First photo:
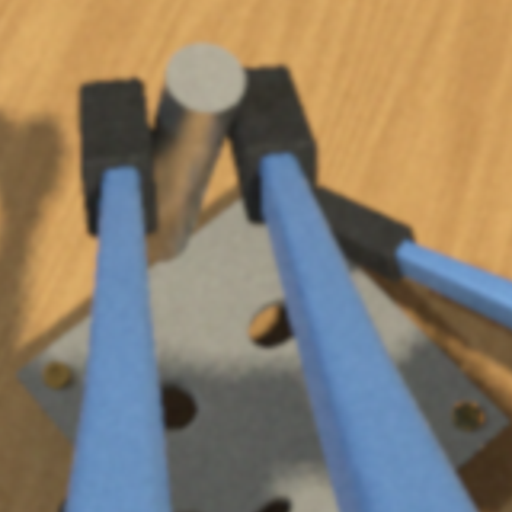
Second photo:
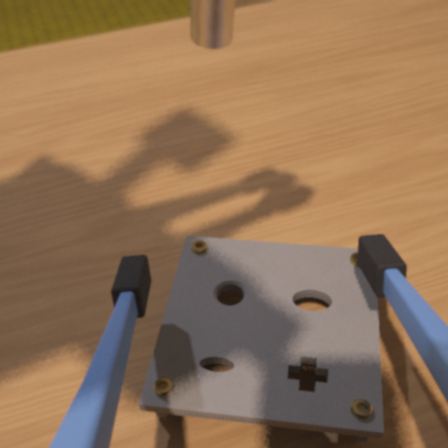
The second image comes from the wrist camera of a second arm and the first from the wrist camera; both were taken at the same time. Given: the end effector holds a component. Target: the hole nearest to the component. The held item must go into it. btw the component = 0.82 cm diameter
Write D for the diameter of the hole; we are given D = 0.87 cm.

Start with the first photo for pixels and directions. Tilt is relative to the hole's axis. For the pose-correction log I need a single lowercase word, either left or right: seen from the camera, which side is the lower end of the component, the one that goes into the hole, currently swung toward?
left

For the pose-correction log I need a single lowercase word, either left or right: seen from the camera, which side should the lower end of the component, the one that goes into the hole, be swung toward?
right

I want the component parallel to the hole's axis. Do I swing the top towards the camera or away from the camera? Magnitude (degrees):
0.0°
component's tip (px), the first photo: (158, 233)
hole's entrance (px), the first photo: (174, 406)
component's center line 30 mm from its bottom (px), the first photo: (192, 118)
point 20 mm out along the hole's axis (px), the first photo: (173, 370)
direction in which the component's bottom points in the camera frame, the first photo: [-0.10, 0.44, 0.89]
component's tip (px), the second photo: (211, 37)
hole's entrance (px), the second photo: (230, 293)
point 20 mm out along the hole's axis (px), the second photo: (227, 246)
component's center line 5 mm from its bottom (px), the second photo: (212, 11)
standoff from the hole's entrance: 76 mm
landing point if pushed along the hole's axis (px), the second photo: (226, 290)
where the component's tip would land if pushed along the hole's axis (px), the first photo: (166, 407)

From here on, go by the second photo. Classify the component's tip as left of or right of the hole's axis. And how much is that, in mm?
left, 1 mm

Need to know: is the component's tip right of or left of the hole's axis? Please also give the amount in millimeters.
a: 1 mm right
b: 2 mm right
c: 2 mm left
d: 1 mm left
d
